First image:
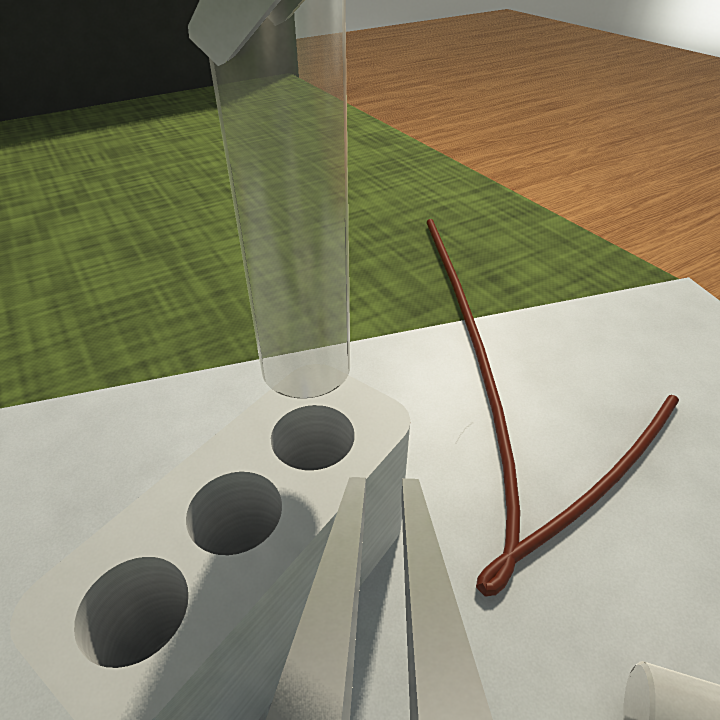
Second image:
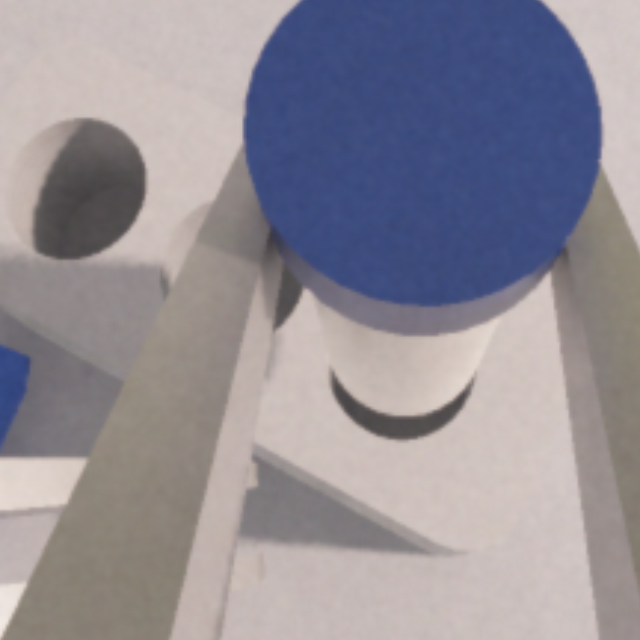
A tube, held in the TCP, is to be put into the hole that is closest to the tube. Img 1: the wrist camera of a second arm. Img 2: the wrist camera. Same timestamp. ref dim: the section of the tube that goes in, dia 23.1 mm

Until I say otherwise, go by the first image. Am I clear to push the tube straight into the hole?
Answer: Yes. It's lined up and straight, so push it straight in.
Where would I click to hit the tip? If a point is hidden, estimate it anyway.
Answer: (306, 369)
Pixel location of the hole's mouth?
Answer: (312, 435)
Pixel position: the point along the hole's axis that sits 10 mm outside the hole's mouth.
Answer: (310, 413)
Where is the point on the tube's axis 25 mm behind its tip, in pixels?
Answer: (299, 290)
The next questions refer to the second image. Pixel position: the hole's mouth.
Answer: (401, 357)
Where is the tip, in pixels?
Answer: (403, 330)
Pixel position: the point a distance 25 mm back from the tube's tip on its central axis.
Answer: (406, 300)
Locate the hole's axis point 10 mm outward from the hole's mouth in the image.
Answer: (401, 348)
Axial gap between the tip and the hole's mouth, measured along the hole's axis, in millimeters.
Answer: 27.0 mm
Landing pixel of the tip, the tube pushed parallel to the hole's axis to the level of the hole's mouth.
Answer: (401, 357)
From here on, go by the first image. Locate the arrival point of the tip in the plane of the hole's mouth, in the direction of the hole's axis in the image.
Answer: (313, 435)
